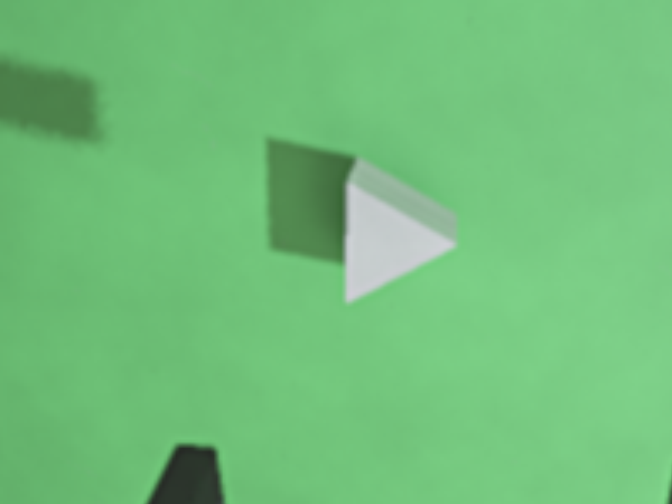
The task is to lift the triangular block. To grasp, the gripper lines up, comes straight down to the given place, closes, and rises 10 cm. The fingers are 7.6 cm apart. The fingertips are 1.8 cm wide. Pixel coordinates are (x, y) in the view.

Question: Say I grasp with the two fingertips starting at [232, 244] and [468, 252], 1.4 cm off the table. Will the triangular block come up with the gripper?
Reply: Yes
